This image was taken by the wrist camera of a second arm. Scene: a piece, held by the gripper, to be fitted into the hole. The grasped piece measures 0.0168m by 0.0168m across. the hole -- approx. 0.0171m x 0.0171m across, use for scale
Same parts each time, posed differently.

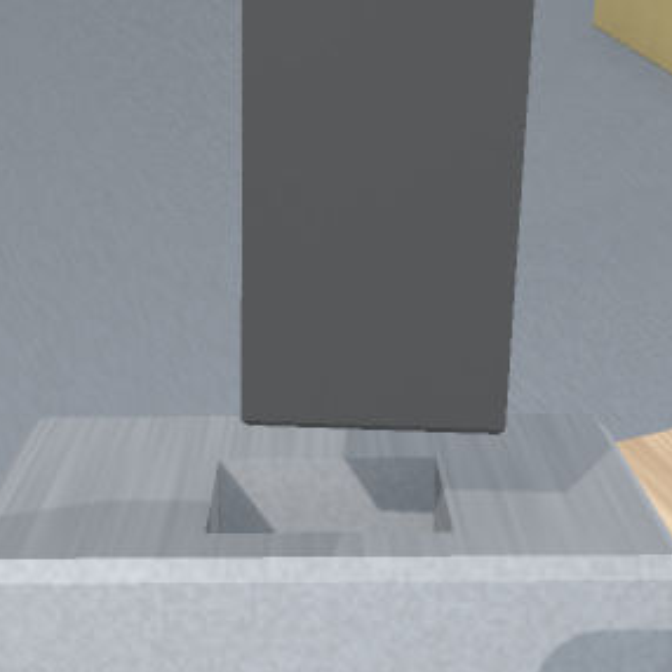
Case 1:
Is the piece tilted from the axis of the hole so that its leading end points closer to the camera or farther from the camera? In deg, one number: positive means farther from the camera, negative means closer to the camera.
-3

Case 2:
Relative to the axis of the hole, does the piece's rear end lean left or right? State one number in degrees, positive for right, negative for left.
1

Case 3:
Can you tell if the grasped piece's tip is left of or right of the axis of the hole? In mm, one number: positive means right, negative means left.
3.5

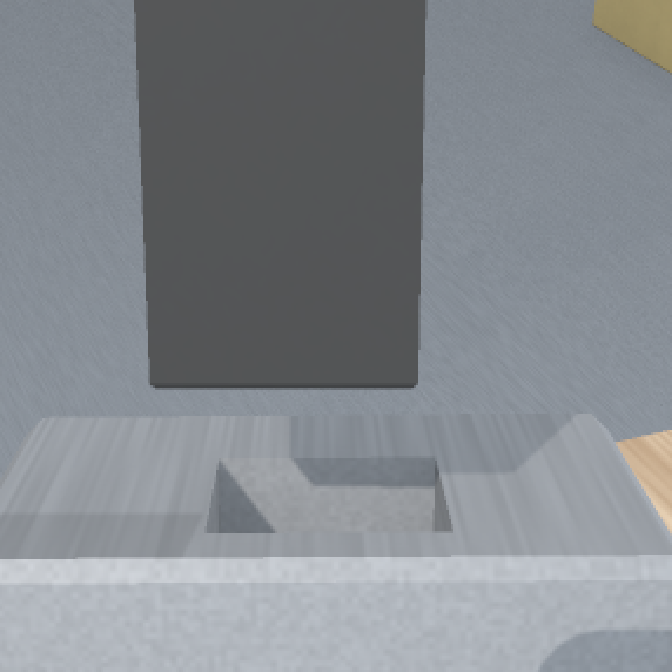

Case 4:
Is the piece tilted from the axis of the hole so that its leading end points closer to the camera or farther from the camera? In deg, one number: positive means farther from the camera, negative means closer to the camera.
-3

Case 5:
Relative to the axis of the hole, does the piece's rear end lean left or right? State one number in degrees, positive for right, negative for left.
0

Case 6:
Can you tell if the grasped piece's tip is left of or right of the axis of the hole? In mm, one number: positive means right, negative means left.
-2.7
